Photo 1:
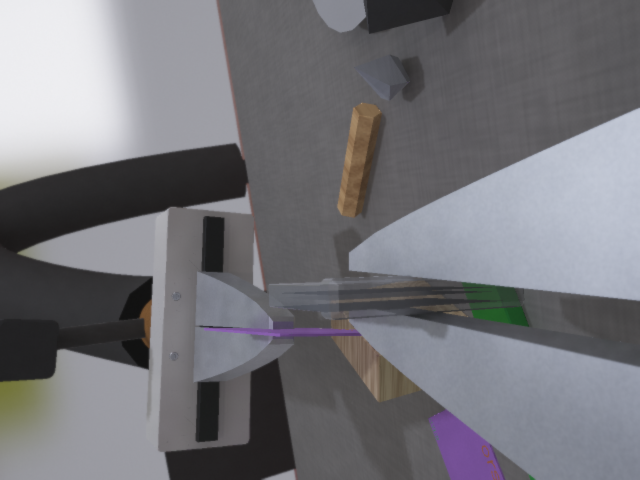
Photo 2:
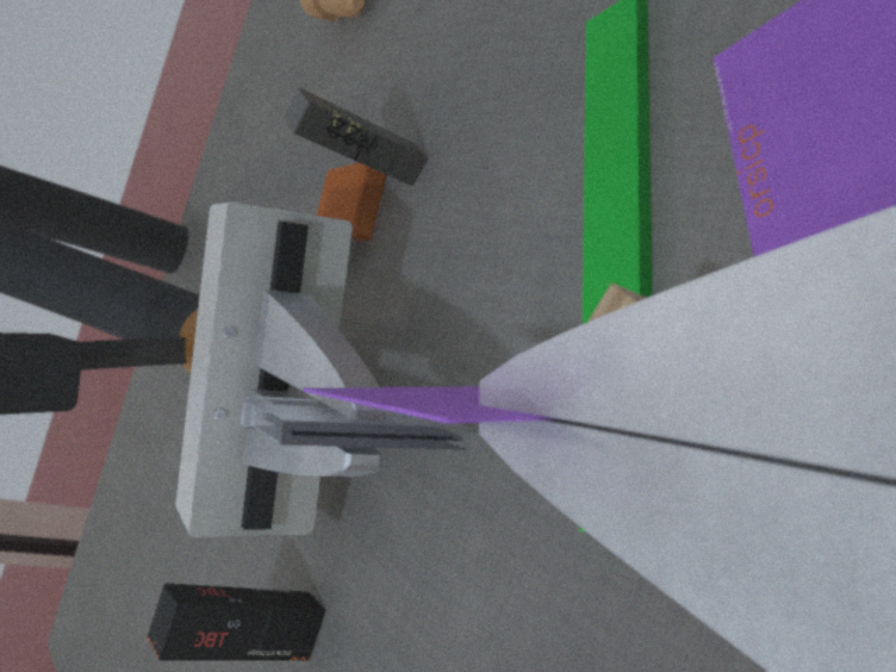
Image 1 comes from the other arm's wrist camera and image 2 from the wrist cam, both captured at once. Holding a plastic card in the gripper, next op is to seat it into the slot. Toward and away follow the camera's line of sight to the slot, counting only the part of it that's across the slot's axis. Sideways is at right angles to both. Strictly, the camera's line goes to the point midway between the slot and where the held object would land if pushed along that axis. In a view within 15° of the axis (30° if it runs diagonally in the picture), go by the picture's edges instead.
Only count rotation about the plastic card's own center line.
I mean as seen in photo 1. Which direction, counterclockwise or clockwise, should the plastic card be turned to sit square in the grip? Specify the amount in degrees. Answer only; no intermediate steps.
0°
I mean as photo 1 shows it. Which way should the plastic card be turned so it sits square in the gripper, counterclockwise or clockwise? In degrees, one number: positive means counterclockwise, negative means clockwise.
0
